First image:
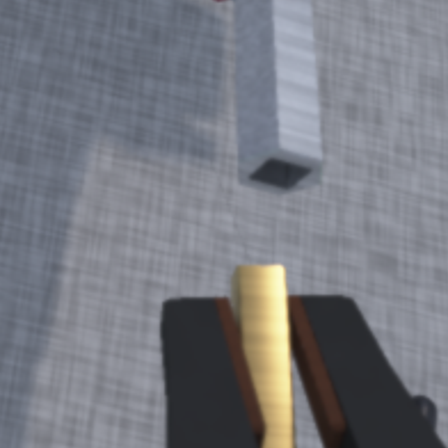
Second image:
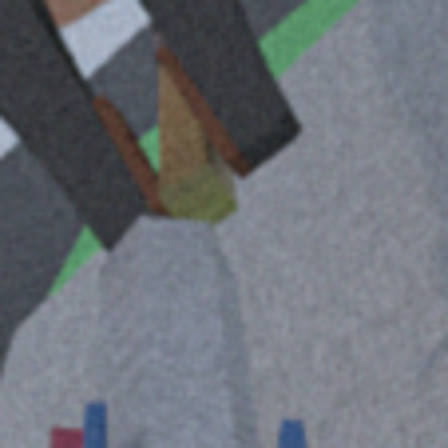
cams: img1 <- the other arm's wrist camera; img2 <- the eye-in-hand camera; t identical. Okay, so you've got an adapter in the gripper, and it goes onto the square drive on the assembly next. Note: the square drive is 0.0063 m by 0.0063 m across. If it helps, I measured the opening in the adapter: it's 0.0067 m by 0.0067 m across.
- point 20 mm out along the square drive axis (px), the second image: x=204, y=276
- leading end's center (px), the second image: x=168, y=271
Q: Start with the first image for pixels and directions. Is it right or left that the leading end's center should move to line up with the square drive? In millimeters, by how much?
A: 3.7 mm left
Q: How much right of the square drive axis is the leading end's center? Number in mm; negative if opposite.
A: 3.7
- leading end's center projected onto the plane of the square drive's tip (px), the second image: x=167, y=218
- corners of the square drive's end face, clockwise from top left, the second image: x=156, y=194, x=206, y=161, x=240, y=209, x=190, y=241
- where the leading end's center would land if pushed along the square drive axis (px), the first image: x=286, y=274
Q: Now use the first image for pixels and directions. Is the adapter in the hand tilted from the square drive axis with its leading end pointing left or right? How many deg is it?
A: 1 degree left
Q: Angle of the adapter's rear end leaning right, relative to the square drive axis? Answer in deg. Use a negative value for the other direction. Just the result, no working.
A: 1
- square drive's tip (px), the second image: x=198, y=202
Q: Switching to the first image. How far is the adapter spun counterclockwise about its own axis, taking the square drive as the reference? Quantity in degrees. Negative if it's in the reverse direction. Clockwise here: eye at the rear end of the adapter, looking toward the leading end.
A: 20
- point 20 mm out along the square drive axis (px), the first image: x=250, y=136
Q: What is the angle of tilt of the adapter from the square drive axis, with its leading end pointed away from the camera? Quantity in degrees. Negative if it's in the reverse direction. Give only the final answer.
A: -6
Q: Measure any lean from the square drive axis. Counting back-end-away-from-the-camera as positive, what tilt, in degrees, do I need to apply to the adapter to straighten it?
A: -6 degrees
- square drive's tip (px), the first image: x=257, y=273
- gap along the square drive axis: 14.4 mm
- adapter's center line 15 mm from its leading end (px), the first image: x=275, y=83
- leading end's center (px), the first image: x=279, y=174
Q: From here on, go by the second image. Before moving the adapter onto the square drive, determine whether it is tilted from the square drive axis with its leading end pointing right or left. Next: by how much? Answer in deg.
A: 1 degree left
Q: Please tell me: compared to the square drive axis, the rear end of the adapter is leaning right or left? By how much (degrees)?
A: 1 degree right
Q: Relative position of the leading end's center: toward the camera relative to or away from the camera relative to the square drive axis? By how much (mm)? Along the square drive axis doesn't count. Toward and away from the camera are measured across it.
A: 1.7 mm away
